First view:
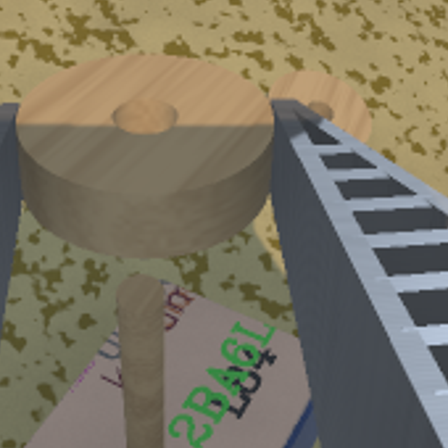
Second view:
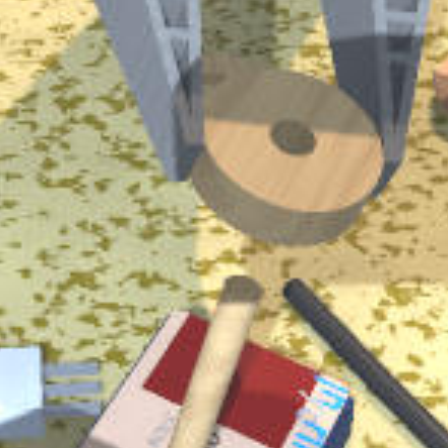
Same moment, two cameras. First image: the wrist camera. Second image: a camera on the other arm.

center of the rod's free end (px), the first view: (140, 293)
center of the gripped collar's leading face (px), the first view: (145, 179)
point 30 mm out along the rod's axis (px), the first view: (136, 164)
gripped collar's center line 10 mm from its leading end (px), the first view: (145, 117)
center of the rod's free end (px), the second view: (243, 288)
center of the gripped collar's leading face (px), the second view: (276, 175)
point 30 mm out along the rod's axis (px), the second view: (286, 167)
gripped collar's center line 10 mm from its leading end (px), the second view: (292, 138)
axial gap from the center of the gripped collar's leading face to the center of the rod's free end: 27.6 mm
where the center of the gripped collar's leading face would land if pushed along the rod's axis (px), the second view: (237, 285)
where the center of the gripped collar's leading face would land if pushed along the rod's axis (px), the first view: (148, 296)

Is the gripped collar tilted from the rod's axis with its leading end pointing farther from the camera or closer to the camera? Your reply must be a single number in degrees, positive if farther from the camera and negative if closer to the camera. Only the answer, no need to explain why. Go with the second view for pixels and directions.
+10

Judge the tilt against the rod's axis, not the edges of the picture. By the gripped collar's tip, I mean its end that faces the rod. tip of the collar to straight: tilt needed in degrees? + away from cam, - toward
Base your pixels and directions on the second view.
-10°

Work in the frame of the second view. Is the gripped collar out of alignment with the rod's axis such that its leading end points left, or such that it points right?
left

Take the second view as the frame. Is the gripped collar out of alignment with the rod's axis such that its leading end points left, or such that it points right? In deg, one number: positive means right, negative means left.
-4

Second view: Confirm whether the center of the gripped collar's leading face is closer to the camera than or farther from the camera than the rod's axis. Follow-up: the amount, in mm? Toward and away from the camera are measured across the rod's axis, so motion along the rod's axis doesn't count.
farther, 0.1 mm
